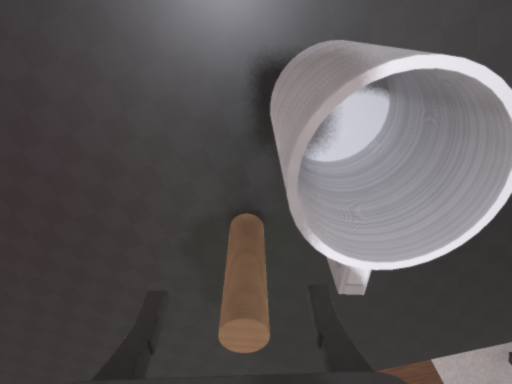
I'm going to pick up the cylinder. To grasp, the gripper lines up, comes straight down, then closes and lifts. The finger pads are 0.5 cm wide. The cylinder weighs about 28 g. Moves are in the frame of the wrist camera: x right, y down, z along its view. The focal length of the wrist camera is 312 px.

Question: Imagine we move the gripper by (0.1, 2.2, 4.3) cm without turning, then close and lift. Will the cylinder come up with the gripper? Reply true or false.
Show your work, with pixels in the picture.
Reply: Open fingertips: (192, 310) and (295, 307)
Their height above the table: 7.7 cm
Way in: clear.
The fingers overlap it by 1.7 cm from their tips.
Width at the pads: 2.4 cm
Once gripped, the pads press on it head-on.
Weight: about 28 g
Center of mass: (245, 270), 0.0 cm horizontally from the middle of where it's gripped
The pads can hold that.
Answer: true
